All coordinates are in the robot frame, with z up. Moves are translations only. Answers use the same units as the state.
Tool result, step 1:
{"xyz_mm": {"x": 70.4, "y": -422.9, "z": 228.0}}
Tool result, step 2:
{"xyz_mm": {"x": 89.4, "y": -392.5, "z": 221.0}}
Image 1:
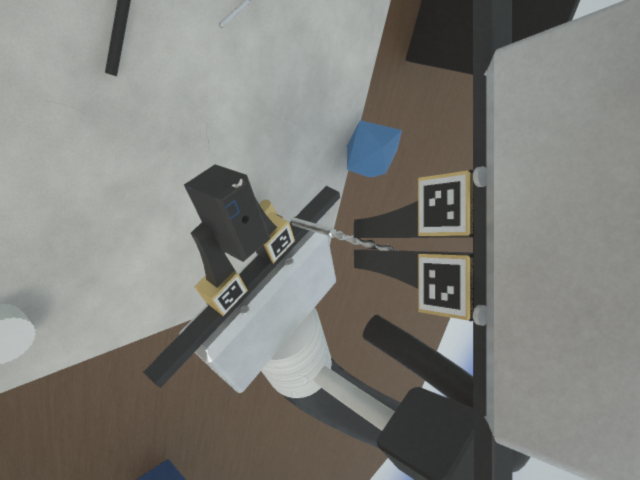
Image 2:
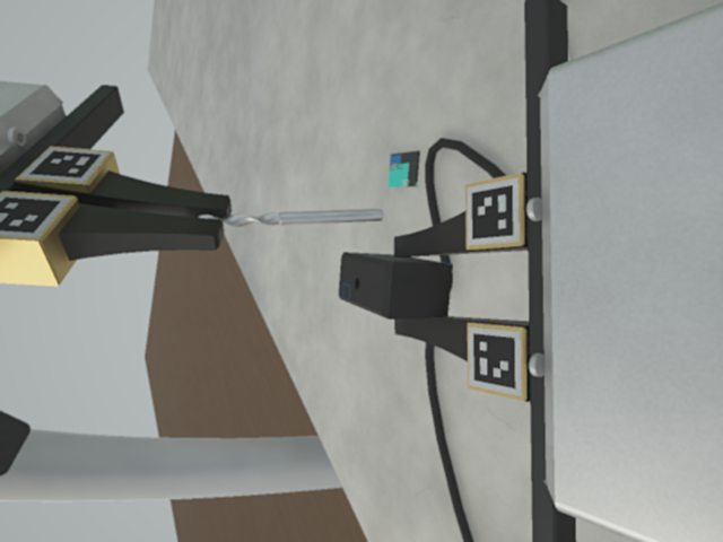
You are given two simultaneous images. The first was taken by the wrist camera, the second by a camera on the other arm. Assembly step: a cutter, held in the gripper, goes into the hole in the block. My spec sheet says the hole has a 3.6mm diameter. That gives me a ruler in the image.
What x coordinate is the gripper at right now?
89.4
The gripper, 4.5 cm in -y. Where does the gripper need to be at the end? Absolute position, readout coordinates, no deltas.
{"x": 89.4, "y": -437.5, "z": 221.0}
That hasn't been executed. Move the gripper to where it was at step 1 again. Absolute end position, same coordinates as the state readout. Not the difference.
{"x": 70.4, "y": -422.9, "z": 228.0}
